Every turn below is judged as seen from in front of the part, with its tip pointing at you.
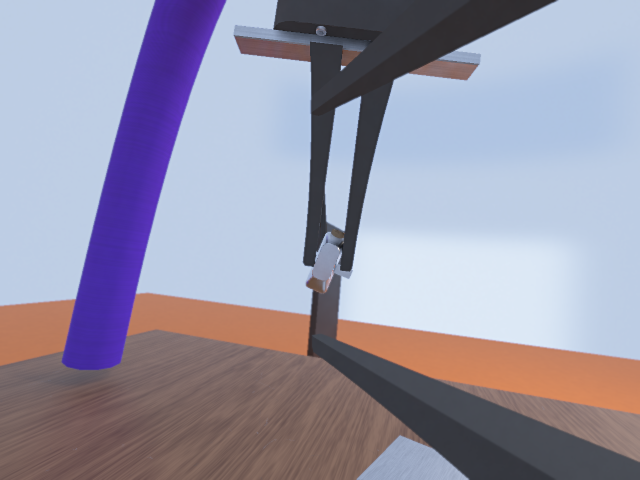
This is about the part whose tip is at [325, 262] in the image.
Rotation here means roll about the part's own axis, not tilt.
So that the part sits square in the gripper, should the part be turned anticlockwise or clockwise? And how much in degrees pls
anticlockwise, 15 degrees
